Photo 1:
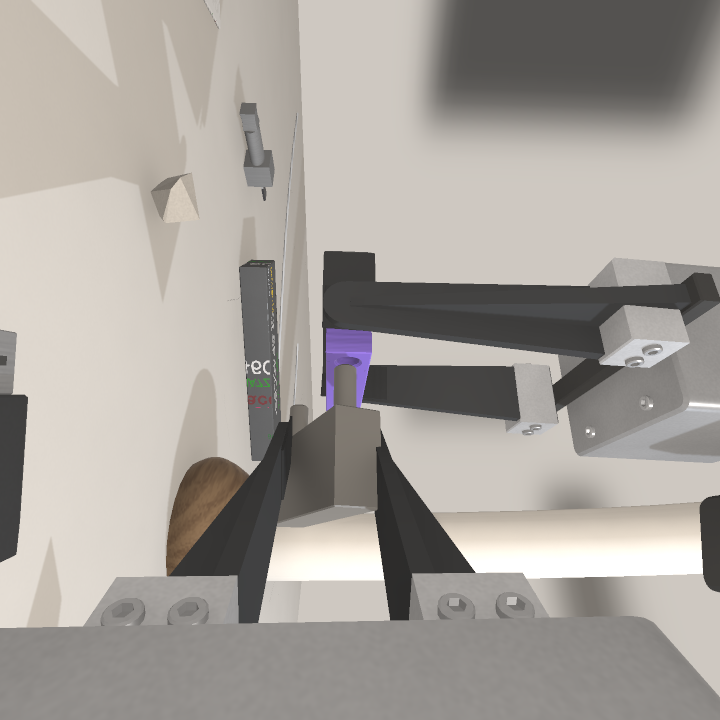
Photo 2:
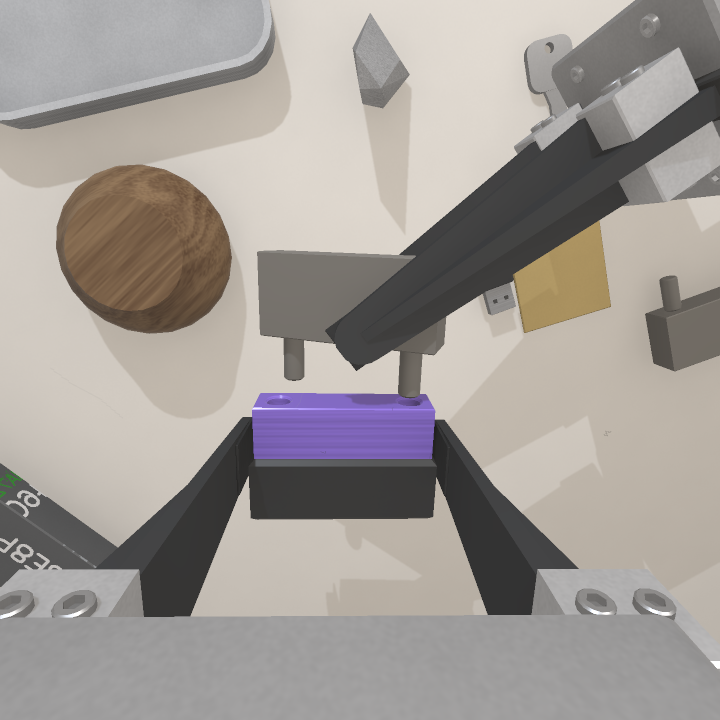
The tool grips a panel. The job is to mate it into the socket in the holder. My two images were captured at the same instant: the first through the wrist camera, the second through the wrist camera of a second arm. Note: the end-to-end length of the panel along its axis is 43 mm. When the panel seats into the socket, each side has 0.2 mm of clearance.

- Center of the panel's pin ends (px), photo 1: (320, 389)
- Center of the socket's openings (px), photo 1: (345, 386)
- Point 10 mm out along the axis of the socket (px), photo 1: (345, 413)
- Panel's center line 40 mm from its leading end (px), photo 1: (316, 509)
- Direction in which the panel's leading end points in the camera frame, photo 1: [-0.01, -0.90, 0.43]
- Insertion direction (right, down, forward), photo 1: [-0.01, -0.90, 0.43]
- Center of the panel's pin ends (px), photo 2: (349, 386)
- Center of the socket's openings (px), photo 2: (344, 400)
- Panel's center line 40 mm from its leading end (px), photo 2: (351, 263)
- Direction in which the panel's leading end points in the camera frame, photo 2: [-0.03, 0.96, 0.26]
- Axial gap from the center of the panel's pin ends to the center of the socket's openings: 2 mm
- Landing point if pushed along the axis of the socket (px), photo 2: (348, 391)
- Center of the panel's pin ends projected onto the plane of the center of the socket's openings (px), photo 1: (320, 384)
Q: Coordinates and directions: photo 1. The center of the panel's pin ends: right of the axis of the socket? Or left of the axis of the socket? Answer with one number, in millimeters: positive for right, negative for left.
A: -9
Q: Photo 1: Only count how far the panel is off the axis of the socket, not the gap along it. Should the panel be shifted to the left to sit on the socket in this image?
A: No
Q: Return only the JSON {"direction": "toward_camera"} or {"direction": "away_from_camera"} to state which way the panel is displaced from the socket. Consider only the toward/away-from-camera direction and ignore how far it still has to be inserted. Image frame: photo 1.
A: {"direction": "toward_camera"}
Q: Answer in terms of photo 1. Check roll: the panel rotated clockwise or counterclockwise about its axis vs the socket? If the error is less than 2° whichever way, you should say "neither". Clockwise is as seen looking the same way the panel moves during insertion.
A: Clockwise
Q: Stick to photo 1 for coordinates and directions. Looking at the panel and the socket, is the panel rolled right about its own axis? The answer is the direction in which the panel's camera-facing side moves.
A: Yes
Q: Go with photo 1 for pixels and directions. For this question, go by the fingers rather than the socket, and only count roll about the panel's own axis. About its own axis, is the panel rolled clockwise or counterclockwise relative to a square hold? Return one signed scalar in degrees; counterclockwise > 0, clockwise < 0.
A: -23.3
